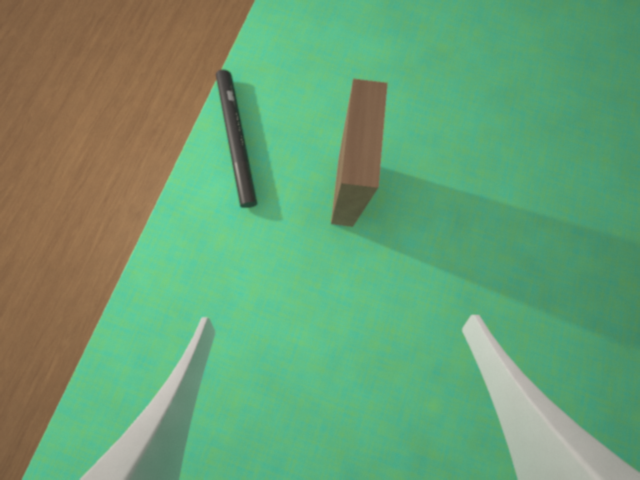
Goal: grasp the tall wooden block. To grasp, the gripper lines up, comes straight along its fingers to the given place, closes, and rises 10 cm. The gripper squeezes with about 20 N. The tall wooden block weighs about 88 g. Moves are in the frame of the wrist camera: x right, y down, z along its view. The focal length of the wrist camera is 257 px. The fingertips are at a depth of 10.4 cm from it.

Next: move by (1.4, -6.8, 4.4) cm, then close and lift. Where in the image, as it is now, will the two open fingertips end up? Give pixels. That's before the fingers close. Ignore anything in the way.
(268, 179) and (447, 179)

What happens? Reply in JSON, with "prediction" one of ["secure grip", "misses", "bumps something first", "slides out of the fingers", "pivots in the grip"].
{"prediction": "secure grip"}

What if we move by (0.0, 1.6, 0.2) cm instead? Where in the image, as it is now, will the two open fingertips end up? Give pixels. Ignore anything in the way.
(214, 361) and (463, 358)
